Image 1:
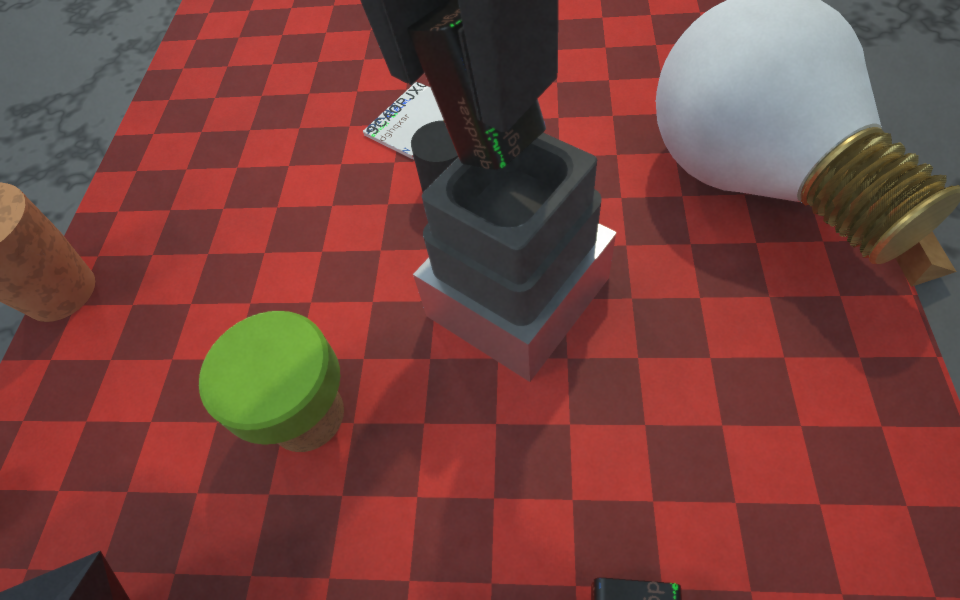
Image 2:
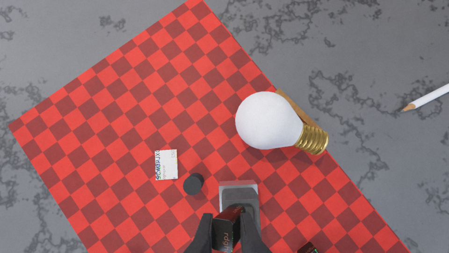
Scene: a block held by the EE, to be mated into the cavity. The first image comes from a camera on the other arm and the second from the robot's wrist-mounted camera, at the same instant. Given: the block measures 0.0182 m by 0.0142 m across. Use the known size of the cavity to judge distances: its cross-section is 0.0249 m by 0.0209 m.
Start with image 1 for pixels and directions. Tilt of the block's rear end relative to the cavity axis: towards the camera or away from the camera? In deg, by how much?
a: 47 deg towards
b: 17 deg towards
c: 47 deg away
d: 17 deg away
d
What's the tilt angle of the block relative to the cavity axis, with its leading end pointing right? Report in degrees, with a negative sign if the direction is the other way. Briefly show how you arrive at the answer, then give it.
Leading end at [503, 145]
30 mm back along its center line: [457, 14]
If it were straight, that would be at [494, 26]
The difference has a component of 36.7 px left
At about 5.17 px/mm, that's 36.7 / 5.17 = 7.1 mm
Its rear end leans asin(7.1 / 30) = 14° that way, so its leading end points right
So: 14
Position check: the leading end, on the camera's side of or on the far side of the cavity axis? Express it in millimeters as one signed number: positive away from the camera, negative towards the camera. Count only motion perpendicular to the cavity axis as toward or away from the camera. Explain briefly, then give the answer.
Image 1: leading end at [503, 145], cavity at [509, 176]
Image 2: leading end at [236, 217], cavity at [242, 220]
Let g be the gap along the axis, d the offset away from image 1's camera, and s the offset to the right in image 1
s ≈ -0.9 mm
In image 1 it looks 7.1 mm out along the axis: 0.69 g + 0.73 d = 7.1
In image 2 it looks -2.9 mm out along the axis: 0.39 g - 0.81 d - 0.44 s = -2.9
Solving: g = 4.0 mm, d = 6.0 mm
So: 6.0
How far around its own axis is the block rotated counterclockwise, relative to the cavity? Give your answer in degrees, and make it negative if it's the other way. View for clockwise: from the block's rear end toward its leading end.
-3
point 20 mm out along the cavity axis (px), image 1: [505, 107]
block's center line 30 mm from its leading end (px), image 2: [222, 234]
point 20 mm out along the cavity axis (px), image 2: [245, 233]
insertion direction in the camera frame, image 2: [0.00, 0.10, 0.99]
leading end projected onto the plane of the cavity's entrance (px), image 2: [236, 215]
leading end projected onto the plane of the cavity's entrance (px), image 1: [504, 157]
